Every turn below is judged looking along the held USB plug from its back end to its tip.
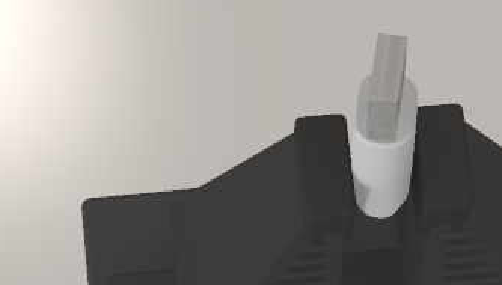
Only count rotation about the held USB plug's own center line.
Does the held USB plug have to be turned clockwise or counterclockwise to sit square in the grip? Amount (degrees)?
14.5° clockwise
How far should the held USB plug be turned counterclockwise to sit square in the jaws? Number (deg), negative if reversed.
-14.5
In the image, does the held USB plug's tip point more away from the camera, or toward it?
Toward
